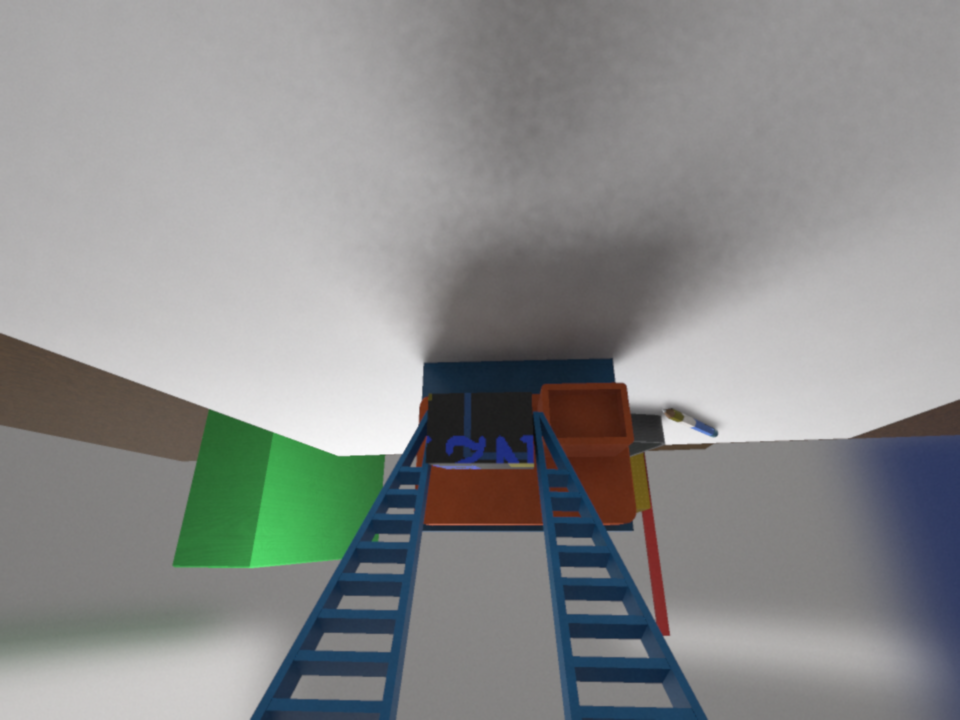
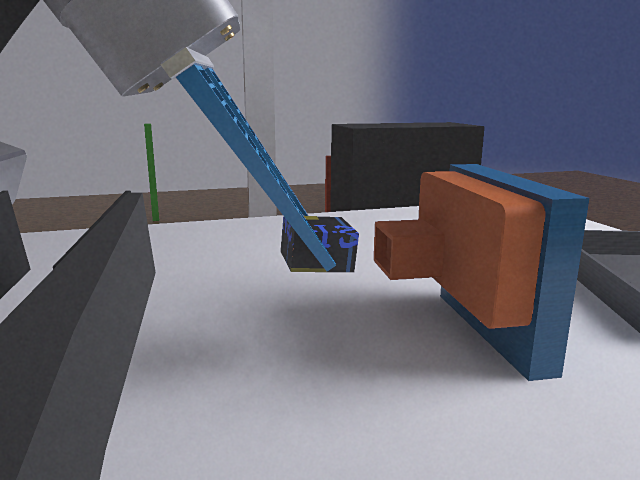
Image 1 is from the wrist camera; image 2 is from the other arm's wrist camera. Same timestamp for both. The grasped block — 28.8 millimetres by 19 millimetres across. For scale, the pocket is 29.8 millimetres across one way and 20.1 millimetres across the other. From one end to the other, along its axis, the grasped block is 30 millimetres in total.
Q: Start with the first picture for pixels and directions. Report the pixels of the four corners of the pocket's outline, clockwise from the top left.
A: [548, 390], [620, 388], [626, 436], [551, 437]
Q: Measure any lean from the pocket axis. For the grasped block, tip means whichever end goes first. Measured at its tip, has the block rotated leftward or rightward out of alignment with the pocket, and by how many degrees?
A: Rightward, 3°
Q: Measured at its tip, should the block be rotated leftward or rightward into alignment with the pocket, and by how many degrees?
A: Leftward, 3°
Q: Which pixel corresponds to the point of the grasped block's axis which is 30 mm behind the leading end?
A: [479, 427]
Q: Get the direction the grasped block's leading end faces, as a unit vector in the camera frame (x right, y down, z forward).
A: [0.12, 0.28, 0.95]
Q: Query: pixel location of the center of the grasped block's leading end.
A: [489, 439]
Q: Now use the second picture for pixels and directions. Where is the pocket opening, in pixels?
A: [382, 249]
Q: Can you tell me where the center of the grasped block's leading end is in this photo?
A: [347, 243]
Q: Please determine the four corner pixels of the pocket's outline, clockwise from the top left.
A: [375, 226], [391, 240], [389, 274], [374, 258]
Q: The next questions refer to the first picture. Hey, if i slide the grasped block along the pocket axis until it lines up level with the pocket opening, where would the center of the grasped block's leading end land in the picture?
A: [492, 455]
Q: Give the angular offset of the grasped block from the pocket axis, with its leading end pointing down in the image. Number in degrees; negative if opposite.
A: -5
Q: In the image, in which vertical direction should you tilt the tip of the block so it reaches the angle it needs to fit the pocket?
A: Down
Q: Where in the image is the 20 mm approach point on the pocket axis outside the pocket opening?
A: [595, 398]
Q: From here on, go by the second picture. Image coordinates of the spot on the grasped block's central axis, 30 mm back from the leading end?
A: [287, 242]
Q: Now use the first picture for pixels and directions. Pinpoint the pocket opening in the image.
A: [586, 412]
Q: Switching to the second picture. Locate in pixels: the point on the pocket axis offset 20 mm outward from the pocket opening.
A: [348, 251]
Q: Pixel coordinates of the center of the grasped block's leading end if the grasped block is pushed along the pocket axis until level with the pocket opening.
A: [406, 240]
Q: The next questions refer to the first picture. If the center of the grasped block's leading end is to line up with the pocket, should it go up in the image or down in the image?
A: up
